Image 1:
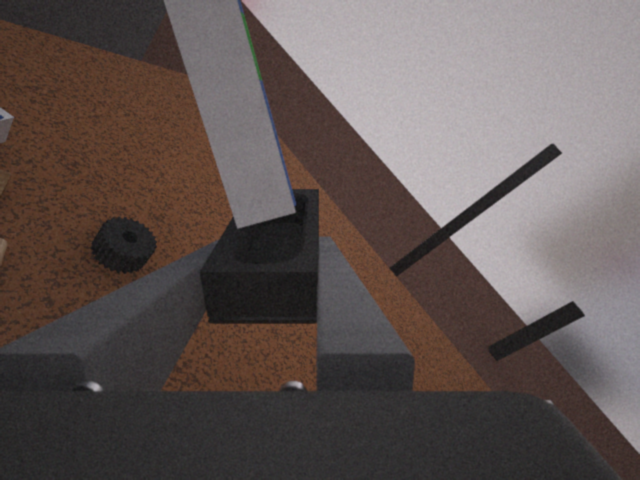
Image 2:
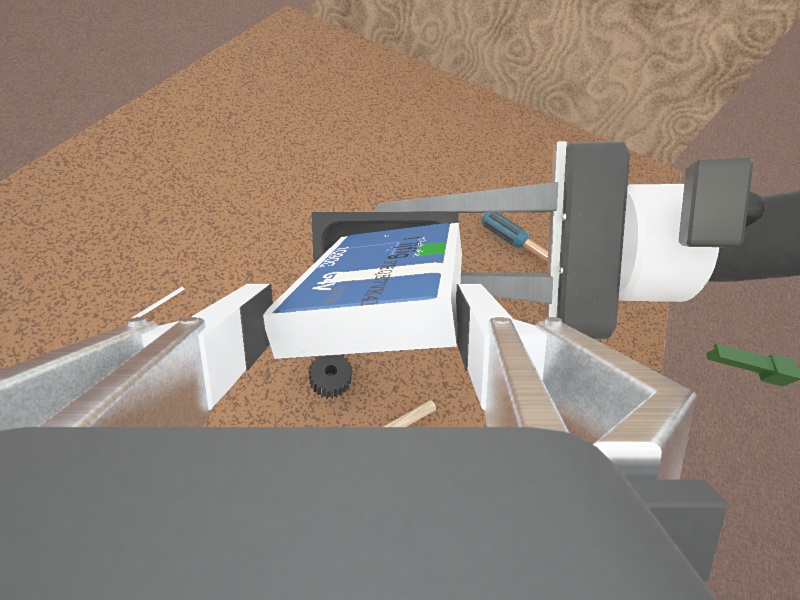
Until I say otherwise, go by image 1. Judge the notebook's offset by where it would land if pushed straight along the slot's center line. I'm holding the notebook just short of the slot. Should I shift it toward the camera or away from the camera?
I should shift it away from the camera.
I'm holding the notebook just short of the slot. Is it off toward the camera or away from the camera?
It's off toward the camera.
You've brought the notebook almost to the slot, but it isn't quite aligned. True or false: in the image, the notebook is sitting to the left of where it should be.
True
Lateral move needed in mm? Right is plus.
2.0 mm
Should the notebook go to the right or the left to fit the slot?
It should go to the right.
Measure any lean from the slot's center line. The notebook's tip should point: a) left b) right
a
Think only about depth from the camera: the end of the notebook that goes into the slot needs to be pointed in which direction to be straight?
Away from the camera
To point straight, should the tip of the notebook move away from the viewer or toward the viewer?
away
